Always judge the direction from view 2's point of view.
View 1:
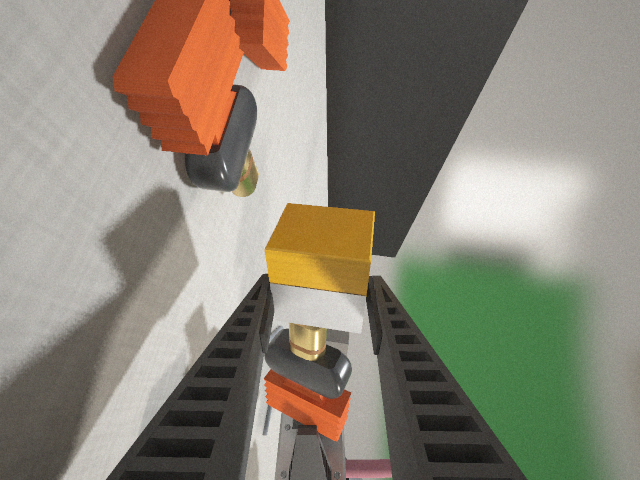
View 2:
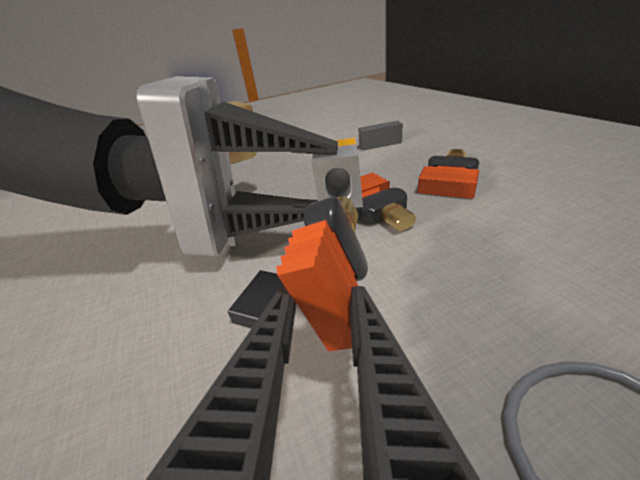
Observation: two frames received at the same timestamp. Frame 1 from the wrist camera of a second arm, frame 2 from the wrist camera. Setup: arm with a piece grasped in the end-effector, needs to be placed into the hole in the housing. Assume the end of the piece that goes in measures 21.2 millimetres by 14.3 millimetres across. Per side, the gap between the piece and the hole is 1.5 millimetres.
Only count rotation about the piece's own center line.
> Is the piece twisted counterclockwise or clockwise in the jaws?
Counterclockwise
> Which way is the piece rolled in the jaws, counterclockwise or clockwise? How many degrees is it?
Counterclockwise, 26.0°
